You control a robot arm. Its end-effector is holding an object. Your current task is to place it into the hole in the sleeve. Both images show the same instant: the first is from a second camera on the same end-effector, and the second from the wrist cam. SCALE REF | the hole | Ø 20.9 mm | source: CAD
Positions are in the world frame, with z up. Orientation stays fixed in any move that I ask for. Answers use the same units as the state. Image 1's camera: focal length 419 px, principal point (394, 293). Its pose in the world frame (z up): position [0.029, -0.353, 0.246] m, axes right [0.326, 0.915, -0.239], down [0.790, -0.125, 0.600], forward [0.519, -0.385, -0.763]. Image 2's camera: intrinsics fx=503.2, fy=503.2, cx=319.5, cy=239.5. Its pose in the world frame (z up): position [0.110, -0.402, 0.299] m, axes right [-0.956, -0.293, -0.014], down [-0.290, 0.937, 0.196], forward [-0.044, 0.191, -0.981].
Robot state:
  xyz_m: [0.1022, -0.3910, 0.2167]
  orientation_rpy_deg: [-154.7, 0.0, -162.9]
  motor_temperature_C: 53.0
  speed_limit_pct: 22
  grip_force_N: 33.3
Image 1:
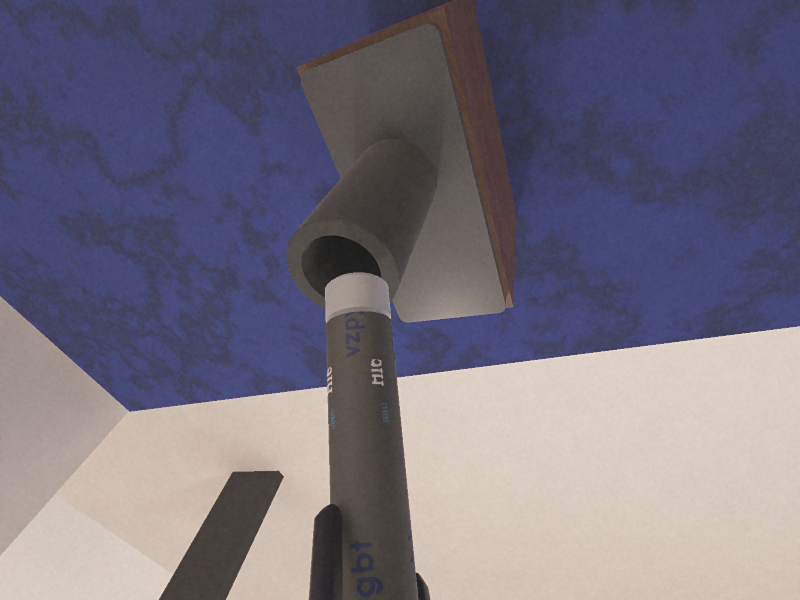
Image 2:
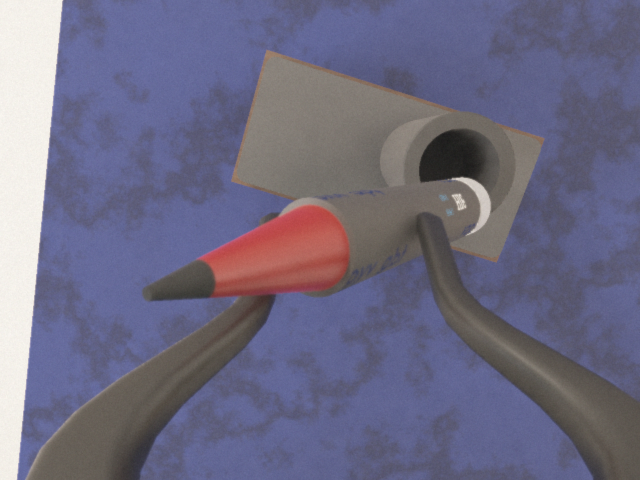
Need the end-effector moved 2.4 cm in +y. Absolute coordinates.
[0.1022, -0.3670, 0.2167]

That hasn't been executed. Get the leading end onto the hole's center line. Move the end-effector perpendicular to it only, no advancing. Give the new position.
[0.1036, -0.3993, 0.2167]
